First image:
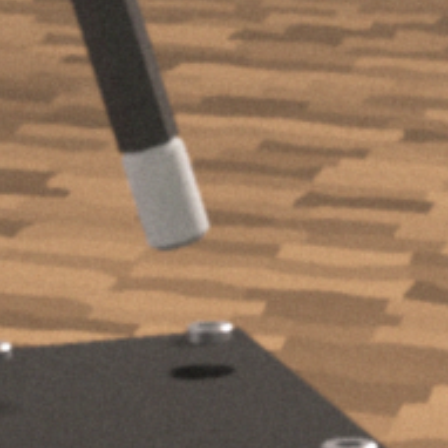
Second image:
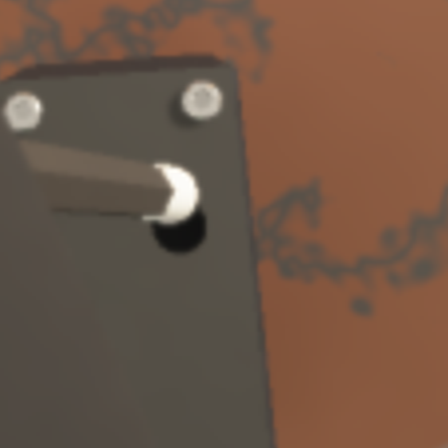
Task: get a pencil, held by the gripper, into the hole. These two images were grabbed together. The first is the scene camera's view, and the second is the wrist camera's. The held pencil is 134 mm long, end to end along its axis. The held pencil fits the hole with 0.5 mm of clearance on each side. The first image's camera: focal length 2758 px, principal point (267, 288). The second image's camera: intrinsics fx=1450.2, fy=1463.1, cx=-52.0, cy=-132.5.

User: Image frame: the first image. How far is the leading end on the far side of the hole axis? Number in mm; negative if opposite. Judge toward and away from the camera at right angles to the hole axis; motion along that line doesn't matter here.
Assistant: 3.8
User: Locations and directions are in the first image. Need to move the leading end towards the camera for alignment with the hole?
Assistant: Yes
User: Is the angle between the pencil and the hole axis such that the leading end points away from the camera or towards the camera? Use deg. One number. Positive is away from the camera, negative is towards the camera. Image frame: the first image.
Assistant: 4
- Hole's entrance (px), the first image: (200, 371)
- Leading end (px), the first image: (180, 242)
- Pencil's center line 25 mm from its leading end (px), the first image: (122, 56)
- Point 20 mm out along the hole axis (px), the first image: (193, 216)
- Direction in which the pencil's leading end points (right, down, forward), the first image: [0.29, 0.93, 0.25]
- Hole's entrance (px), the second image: (179, 225)
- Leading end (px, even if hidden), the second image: (171, 194)
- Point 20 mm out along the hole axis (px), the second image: (180, 220)
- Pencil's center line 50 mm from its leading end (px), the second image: (70, 181)
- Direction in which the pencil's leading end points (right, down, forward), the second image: [0.39, 0.23, 0.89]
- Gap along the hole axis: 16.2 mm
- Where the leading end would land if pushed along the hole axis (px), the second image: (171, 200)
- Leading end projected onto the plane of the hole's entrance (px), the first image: (186, 366)
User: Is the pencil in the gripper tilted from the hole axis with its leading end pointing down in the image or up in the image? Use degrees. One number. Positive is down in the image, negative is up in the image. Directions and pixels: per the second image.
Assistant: -1
